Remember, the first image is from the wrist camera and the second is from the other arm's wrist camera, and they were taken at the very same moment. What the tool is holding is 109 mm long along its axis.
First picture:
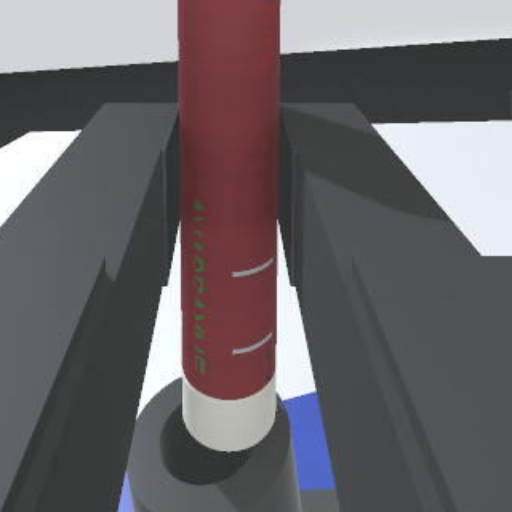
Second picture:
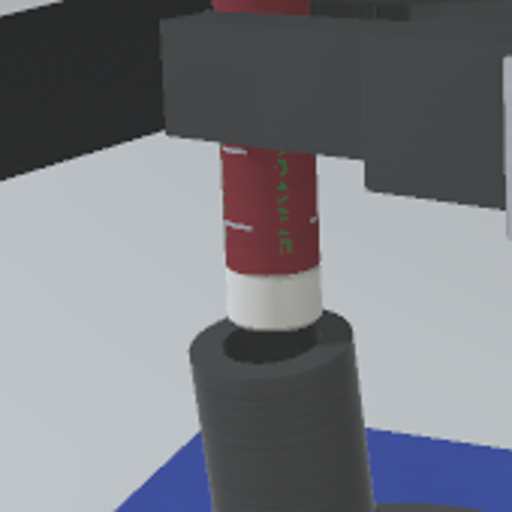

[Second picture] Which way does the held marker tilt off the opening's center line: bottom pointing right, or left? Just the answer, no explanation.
left

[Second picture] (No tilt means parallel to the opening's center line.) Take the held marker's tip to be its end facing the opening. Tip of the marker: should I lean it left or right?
Right.

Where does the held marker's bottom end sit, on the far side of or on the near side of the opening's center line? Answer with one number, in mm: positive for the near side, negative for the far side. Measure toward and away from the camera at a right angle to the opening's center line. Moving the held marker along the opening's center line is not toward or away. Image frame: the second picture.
-4.3

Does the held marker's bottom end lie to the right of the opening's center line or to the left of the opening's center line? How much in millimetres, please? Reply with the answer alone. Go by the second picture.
1.5 mm right

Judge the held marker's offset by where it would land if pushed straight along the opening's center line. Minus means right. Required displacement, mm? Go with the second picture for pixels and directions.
1.5 mm

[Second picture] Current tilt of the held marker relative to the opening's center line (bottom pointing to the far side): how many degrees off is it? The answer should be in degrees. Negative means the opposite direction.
-6

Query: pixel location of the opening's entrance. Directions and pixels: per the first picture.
(208, 433)

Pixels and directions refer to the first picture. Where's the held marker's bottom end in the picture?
(229, 411)

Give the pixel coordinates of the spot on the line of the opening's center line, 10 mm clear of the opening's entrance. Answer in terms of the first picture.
(201, 385)

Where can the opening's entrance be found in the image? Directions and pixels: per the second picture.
(270, 340)

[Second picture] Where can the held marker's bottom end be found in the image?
(275, 318)

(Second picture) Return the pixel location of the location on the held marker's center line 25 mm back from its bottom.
(269, 189)

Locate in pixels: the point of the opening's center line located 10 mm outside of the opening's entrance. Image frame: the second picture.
(263, 291)

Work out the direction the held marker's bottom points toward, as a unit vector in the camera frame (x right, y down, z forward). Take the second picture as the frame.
[0.04, 0.99, 0.15]

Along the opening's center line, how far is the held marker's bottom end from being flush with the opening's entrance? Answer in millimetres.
2.4 mm

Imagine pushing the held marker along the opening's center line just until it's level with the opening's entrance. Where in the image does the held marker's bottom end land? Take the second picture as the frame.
(277, 329)

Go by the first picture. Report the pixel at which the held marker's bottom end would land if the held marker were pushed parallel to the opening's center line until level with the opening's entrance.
(230, 422)

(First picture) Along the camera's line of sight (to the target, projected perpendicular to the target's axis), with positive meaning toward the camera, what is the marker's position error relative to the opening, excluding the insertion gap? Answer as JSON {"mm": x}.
{"mm": -1.1}

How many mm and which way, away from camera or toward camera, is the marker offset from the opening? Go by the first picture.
1.1 mm away from the camera.
